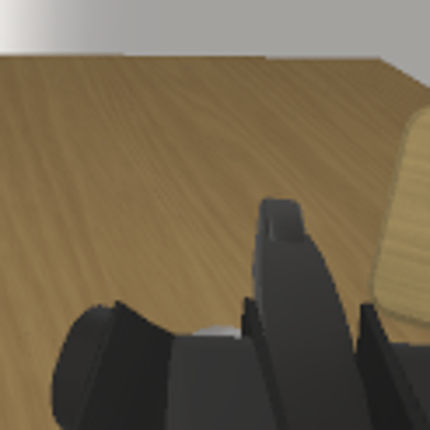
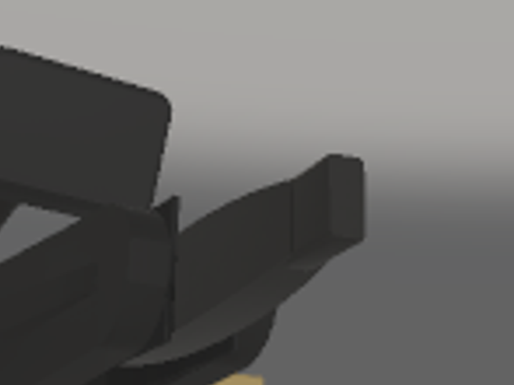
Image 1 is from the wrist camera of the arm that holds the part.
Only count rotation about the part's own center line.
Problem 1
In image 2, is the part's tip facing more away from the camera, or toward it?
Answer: toward
